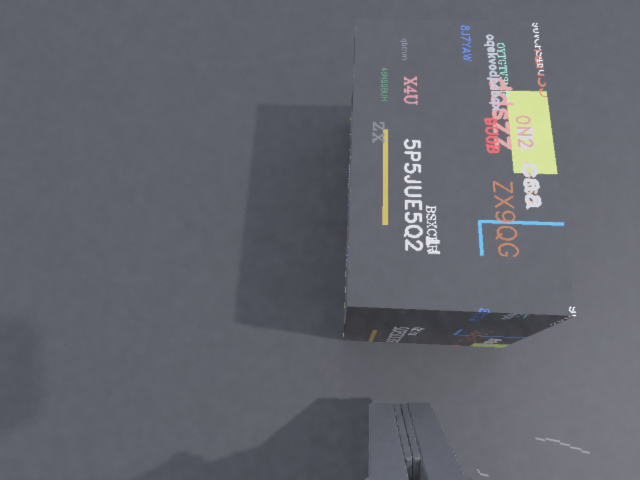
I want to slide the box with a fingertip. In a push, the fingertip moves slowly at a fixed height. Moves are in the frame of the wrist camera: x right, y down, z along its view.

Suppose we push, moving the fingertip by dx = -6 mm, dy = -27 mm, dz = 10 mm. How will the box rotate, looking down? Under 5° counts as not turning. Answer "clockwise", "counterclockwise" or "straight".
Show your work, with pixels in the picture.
The push goes from (399, 421) to (370, 303).
In the picture, it goes mostly up.
The center of mass is at (433, 192). Projected to the push's height, it's at (429, 202).
The push's line passes left of the center of mass.
Pushing up, left of the center of mass, turns it clockwise.
Answer: clockwise
